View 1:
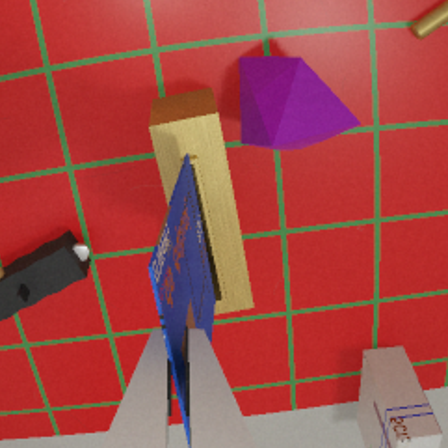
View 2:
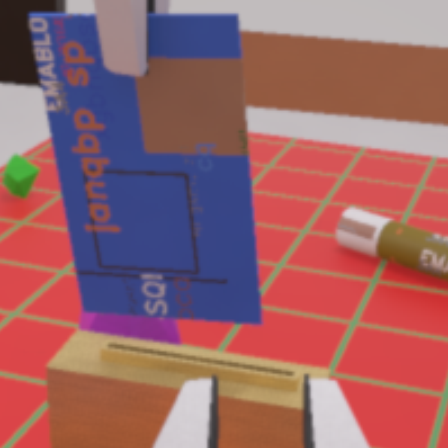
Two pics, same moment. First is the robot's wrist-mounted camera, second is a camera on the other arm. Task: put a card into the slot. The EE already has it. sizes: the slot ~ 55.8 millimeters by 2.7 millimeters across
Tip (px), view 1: x=201, y=230
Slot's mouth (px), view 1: x=205, y=236
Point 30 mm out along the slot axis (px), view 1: x=209, y=279
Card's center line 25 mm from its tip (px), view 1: x=196, y=261
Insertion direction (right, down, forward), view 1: [0.00, -0.52, 0.85]
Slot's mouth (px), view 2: x=199, y=359
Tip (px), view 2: x=170, y=318
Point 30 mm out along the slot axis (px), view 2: x=200, y=264
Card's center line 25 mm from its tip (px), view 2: x=160, y=239
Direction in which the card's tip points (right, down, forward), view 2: [0.07, 0.86, 0.51]
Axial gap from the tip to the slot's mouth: 12 mm
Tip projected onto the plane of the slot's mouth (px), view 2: x=170, y=355
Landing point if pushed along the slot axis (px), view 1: x=200, y=215

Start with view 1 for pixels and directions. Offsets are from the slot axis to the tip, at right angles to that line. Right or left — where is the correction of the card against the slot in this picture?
Right

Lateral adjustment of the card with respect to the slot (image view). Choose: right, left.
Right

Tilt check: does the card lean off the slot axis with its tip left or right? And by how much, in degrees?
5° right

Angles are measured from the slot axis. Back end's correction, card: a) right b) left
a

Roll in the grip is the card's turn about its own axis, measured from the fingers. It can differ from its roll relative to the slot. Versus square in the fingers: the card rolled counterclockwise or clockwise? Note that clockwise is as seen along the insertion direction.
Counterclockwise

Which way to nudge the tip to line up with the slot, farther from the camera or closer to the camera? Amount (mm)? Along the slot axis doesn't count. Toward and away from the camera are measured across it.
8 mm farther

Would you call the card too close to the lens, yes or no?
Yes

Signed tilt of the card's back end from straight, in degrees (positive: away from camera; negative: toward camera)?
-5°

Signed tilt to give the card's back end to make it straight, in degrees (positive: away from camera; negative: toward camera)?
+5°

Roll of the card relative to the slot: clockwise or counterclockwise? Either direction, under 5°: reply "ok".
ok
